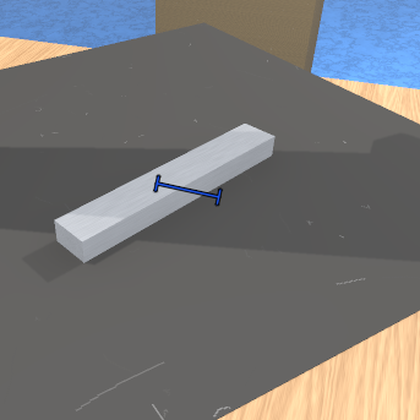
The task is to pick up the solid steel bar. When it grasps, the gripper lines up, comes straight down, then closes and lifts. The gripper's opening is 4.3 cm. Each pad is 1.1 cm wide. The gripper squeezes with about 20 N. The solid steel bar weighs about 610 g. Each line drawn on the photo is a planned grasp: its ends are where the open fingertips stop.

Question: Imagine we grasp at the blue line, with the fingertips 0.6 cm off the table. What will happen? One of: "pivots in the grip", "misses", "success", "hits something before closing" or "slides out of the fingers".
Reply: hits something before closing
